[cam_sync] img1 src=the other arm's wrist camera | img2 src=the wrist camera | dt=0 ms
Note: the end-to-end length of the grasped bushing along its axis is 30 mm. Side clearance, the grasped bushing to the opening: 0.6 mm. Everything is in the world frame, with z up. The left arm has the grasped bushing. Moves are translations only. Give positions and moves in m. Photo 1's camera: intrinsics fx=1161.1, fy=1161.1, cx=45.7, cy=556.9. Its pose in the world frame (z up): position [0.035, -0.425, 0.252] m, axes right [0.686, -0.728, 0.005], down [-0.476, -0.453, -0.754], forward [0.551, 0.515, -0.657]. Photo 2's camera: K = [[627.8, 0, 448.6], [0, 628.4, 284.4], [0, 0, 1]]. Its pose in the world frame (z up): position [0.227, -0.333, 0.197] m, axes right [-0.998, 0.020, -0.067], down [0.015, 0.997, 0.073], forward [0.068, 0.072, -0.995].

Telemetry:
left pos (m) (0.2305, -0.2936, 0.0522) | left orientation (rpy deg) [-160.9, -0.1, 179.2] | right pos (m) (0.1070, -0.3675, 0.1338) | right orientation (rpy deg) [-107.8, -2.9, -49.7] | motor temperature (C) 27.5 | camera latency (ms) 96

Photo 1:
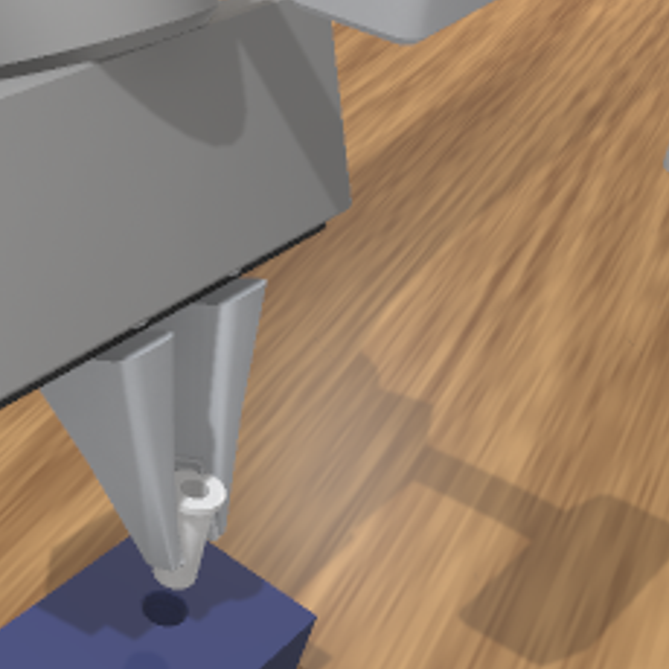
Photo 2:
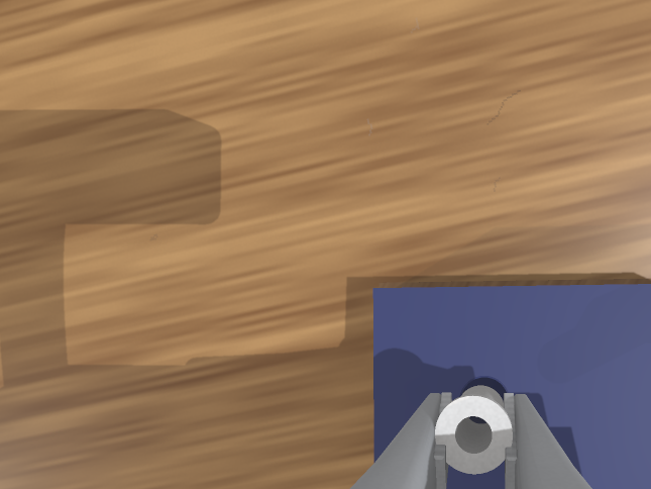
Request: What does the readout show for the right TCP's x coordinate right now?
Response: 0.1070 m
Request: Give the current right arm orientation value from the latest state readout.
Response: [-107.8, -2.9, -49.7]
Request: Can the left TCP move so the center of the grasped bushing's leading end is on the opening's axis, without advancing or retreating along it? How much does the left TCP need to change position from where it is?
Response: (-0.0007, -0.0001, 0.0000)
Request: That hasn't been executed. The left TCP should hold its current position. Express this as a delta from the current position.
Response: (0.0000, 0.0000, 0.0000)
